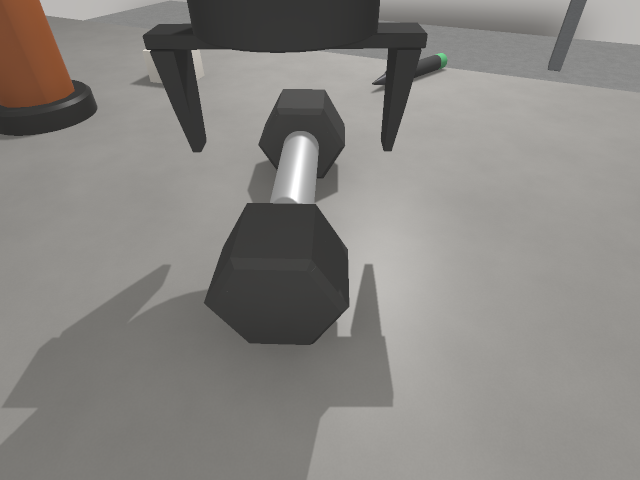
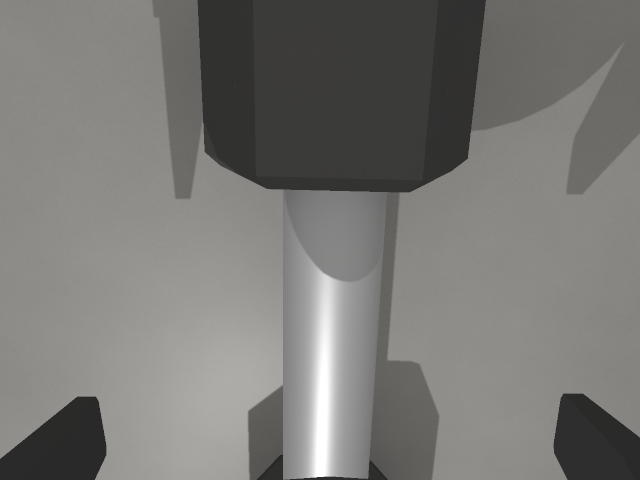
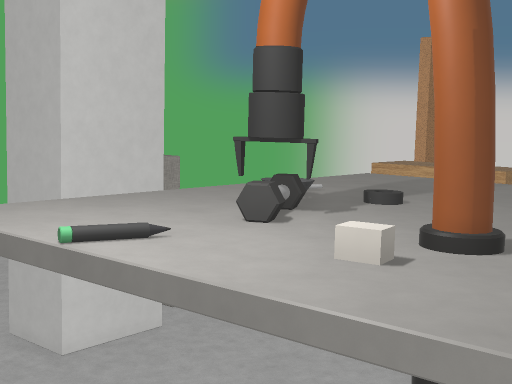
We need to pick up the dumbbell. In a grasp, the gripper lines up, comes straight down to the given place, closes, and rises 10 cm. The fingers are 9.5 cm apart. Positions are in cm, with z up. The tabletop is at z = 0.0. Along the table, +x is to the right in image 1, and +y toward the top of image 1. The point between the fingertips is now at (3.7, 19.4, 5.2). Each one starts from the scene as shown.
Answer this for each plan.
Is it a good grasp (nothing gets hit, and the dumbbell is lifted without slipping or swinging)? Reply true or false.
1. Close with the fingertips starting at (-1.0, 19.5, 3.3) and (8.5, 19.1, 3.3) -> false
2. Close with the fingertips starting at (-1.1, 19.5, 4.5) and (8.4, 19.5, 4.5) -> false
